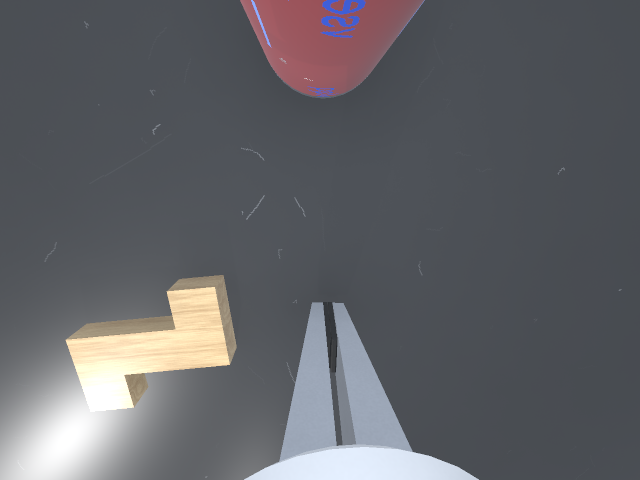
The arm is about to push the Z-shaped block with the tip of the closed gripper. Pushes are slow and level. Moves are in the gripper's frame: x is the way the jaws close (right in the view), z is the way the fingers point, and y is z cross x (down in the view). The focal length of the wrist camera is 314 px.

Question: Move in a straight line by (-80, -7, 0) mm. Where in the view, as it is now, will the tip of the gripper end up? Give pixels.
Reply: (169, 301)

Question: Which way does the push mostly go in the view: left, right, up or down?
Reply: left

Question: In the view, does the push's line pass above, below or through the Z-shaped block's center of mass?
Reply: Above it

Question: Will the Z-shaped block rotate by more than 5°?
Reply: Yes
